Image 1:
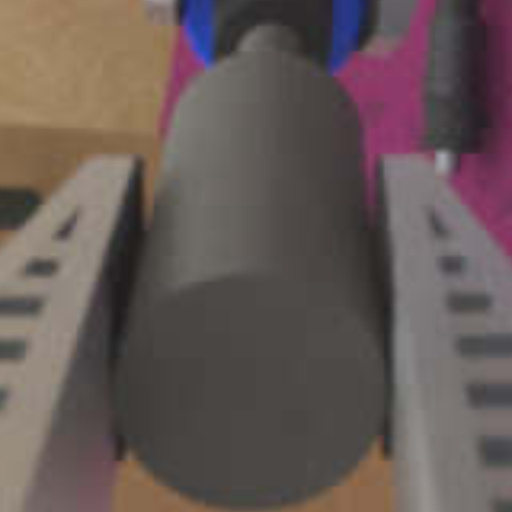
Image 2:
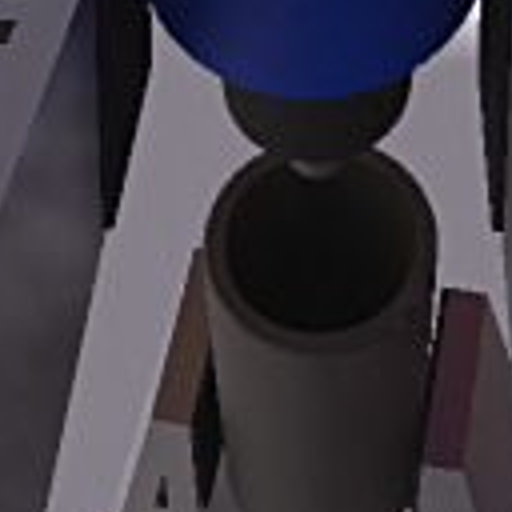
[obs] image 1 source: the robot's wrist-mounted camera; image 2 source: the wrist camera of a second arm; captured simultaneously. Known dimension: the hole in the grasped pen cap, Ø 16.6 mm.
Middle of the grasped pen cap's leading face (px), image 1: [266, 140]
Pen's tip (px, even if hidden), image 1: [269, 87]
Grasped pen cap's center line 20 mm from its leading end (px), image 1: [260, 227]
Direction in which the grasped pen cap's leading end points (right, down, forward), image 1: [-0.03, -0.31, 0.95]
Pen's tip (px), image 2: [318, 151]
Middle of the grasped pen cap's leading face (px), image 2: [320, 240]
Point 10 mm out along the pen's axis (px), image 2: [320, 211]
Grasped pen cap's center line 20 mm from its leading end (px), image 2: [322, 341]
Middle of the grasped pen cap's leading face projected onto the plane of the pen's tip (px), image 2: [318, 151]
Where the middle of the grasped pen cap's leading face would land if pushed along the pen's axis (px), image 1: [269, 87]
